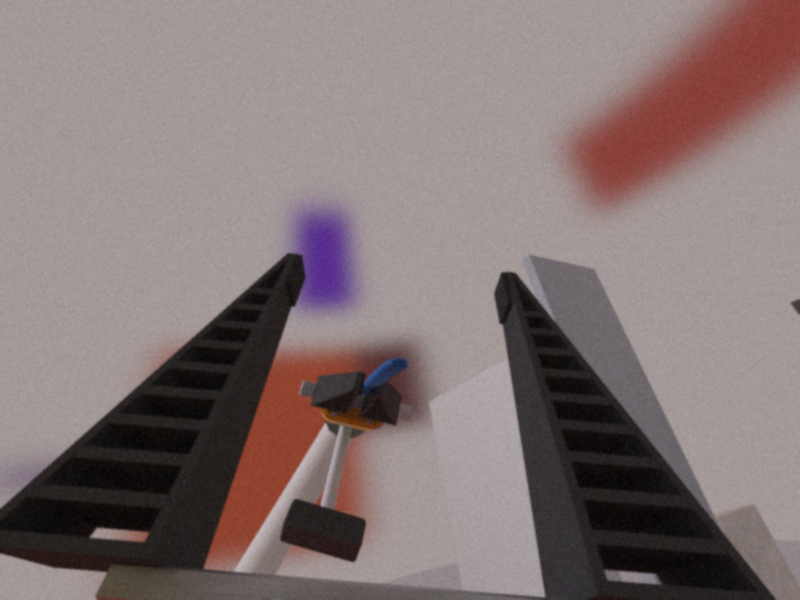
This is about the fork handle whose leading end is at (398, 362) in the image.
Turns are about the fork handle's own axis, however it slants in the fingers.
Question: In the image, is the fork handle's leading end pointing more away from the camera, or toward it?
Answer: Toward
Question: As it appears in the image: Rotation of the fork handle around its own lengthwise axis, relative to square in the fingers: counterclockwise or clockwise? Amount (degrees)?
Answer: 18° counterclockwise
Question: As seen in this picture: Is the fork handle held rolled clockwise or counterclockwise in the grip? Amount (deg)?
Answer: 18° counterclockwise
